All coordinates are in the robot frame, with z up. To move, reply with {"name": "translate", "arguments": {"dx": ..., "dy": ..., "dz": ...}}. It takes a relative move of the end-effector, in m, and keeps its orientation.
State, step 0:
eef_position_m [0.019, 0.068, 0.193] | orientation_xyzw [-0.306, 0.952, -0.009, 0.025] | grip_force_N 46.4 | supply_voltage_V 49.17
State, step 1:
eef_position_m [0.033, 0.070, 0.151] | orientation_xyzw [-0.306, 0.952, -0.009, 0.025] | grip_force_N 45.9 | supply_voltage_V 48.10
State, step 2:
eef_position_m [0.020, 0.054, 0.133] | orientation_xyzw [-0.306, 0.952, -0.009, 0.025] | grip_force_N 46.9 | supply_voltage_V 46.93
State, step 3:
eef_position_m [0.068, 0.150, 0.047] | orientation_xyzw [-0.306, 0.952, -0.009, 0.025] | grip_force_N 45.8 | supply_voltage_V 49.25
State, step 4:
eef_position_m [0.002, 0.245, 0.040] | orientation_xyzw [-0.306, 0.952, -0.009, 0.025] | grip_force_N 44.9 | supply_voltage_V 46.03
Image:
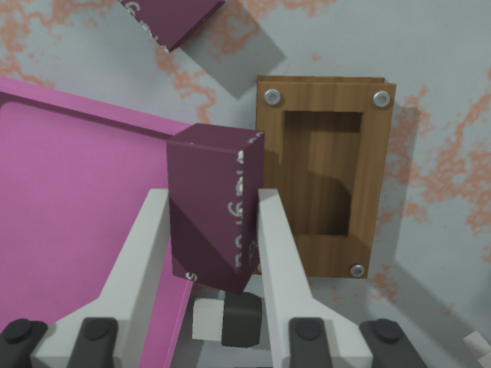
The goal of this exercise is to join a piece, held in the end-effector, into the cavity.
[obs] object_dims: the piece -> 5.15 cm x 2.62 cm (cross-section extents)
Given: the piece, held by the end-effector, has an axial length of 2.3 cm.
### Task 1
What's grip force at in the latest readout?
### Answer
44.9 N

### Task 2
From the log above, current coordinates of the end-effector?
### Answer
[0.002, 0.245, 0.040]
